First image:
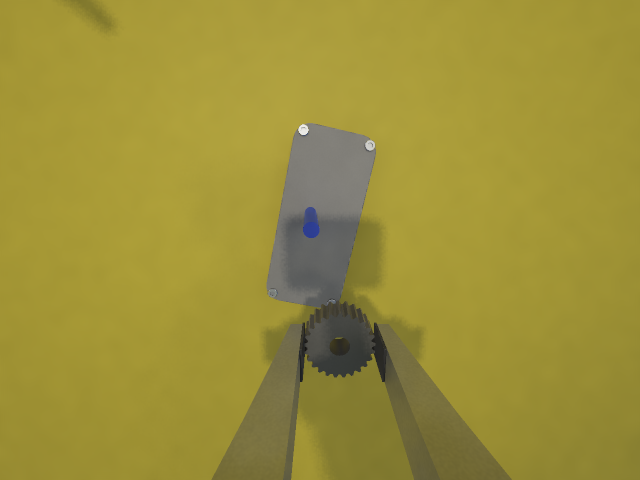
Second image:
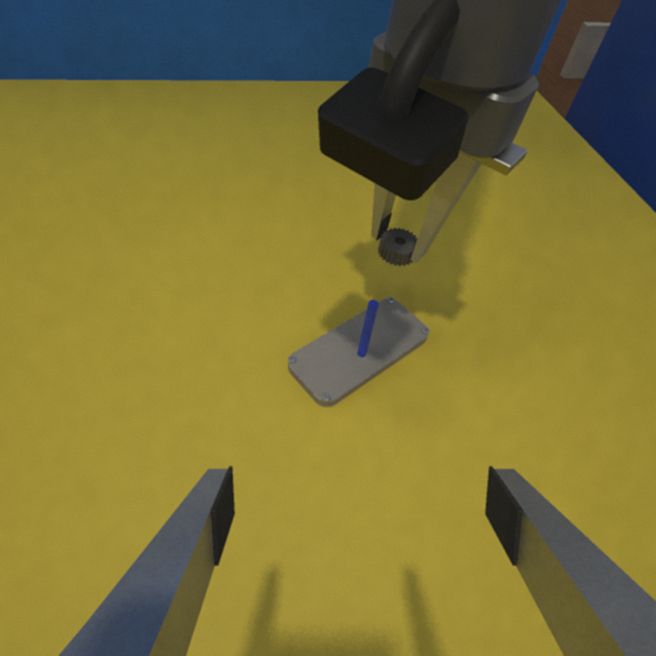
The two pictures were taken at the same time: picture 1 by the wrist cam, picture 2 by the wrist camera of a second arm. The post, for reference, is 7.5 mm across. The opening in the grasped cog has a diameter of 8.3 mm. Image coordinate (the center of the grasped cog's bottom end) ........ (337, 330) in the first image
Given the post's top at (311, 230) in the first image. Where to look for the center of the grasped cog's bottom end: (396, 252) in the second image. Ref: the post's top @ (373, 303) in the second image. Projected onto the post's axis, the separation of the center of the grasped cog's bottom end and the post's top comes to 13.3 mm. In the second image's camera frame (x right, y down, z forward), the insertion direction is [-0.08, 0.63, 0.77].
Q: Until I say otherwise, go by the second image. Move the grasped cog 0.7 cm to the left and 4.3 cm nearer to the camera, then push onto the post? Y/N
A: Yes. It's already straight, so go ahead.
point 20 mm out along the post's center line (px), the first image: (311, 240)
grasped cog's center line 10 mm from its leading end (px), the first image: (339, 343)
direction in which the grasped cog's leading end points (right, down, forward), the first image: [0.00, -0.22, 0.98]
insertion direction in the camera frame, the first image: [-0.04, -0.23, 0.97]
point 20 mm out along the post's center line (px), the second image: (378, 283)
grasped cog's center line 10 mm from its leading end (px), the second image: (399, 242)
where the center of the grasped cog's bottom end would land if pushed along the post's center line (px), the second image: (393, 265)
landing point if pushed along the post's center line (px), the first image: (335, 315)
